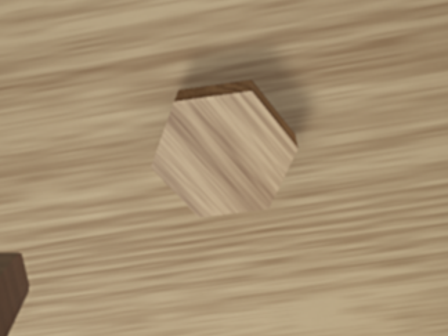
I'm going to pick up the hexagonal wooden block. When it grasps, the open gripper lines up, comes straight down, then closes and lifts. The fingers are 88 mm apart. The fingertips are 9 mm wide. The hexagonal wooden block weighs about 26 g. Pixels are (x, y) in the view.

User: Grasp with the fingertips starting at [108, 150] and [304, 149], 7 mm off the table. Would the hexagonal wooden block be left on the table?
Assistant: No.
